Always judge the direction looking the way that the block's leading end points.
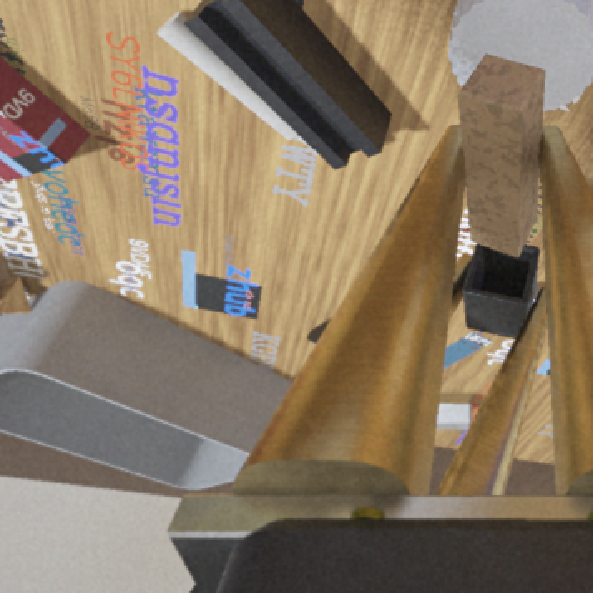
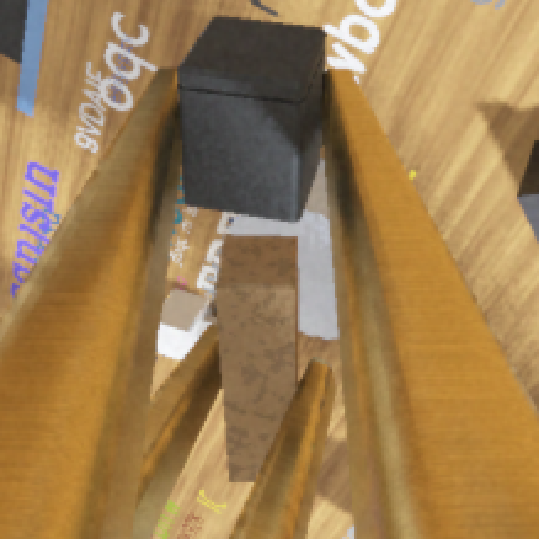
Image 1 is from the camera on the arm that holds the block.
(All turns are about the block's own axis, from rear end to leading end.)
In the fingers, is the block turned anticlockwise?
no
